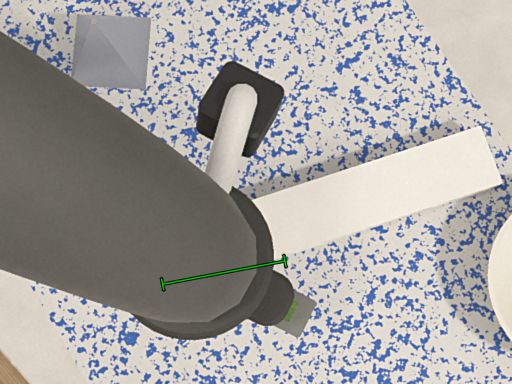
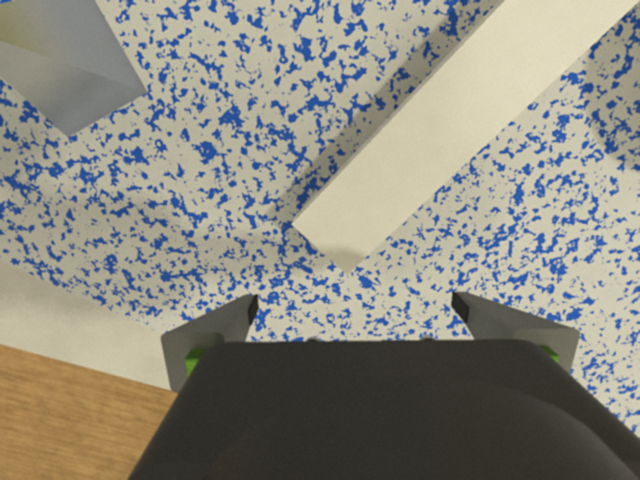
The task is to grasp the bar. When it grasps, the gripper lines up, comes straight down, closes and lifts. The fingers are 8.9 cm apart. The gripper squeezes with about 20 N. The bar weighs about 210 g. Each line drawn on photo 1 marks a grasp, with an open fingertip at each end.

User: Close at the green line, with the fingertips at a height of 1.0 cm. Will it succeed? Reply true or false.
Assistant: false

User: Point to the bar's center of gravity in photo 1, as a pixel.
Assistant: [346, 203]
